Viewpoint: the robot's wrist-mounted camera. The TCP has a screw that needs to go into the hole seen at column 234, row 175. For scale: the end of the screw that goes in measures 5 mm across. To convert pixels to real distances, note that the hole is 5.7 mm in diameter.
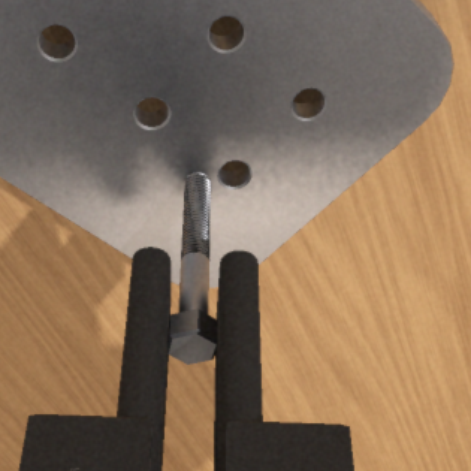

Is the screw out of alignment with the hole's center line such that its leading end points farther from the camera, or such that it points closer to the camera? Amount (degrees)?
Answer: Closer, 5 degrees
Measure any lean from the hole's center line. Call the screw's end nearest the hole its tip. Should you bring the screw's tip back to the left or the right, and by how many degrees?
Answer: The left, 7°
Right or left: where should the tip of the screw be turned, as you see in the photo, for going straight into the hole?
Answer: left
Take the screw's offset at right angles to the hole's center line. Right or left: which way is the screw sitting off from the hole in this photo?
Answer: left
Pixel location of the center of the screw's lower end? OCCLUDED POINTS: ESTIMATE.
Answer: (198, 181)
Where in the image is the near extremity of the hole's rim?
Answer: (232, 162)
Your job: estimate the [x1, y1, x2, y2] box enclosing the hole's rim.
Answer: [219, 161, 250, 187]
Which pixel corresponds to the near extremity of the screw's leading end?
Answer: (195, 171)
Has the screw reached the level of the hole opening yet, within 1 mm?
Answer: Yes
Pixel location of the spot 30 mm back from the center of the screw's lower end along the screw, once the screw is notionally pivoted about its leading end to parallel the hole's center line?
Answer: (214, 289)
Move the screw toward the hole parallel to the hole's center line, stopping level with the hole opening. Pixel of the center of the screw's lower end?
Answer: (197, 180)
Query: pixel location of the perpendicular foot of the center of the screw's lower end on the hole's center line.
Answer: (235, 176)
